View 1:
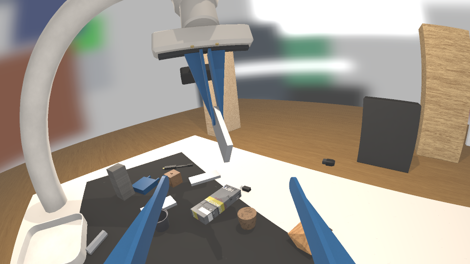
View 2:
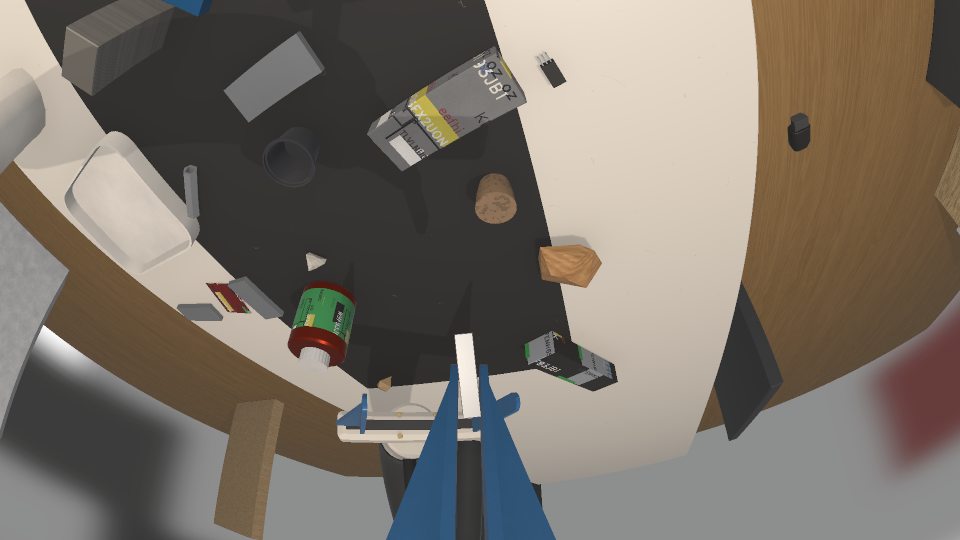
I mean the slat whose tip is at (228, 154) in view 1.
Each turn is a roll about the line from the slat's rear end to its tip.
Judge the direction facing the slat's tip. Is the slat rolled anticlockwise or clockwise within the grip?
clockwise
